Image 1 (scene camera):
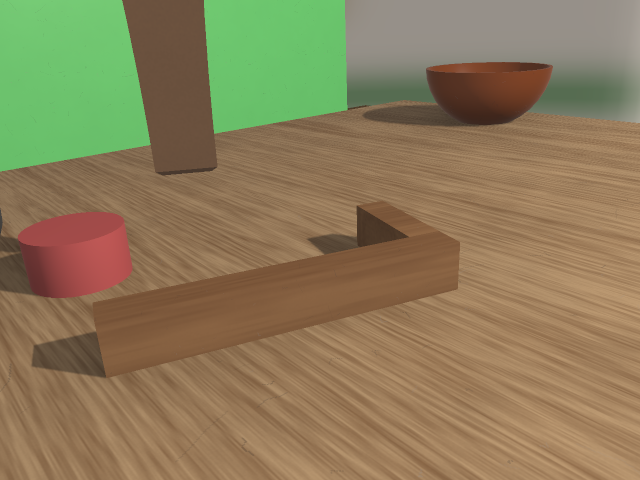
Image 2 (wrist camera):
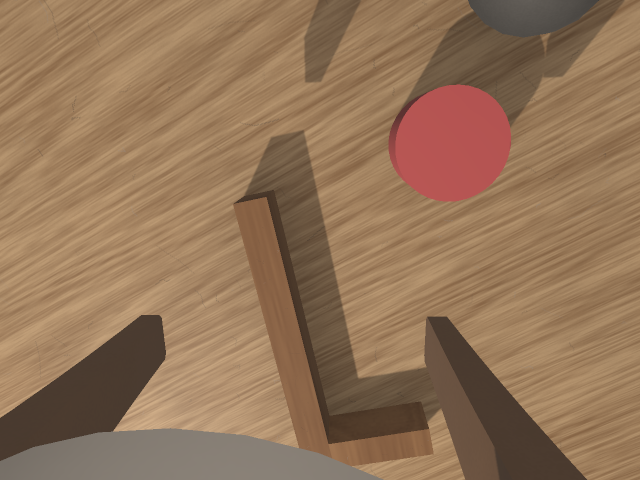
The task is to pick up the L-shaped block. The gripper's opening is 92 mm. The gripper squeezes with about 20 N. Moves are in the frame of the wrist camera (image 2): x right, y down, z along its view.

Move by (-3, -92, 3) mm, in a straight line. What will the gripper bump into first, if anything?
Nothing

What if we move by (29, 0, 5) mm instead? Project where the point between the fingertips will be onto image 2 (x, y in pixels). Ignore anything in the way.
(374, 333)

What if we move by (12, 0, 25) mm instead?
(325, 322)

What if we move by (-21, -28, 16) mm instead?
(241, 254)

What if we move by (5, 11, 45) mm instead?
(309, 337)

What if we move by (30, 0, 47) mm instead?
(364, 313)

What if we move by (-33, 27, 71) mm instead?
(238, 357)

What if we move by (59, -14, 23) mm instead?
(440, 288)

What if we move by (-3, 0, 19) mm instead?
(289, 325)
